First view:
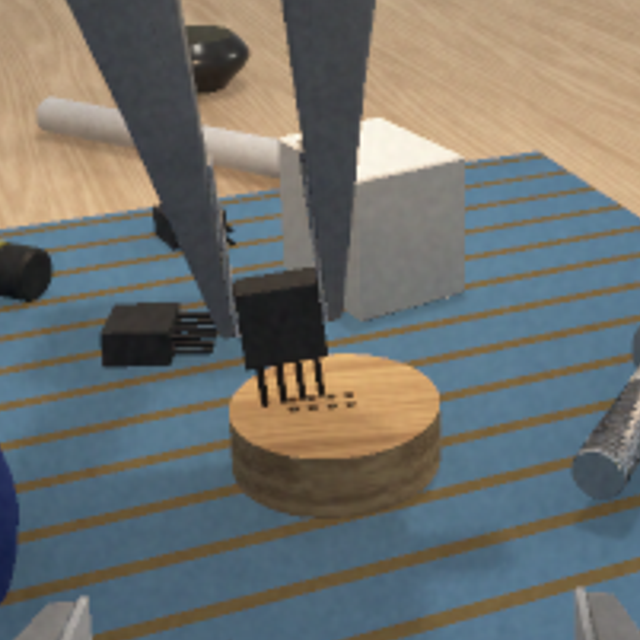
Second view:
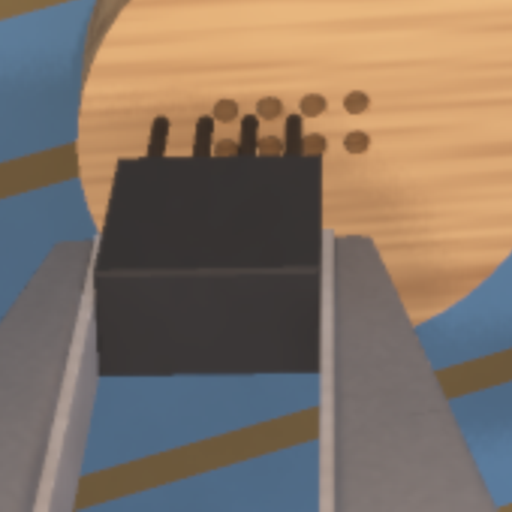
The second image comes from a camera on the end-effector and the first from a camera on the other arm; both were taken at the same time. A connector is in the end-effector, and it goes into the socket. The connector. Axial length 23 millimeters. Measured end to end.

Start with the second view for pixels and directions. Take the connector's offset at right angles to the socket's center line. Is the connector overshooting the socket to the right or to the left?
left
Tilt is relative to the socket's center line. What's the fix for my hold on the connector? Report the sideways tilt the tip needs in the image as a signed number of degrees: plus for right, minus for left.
-6°
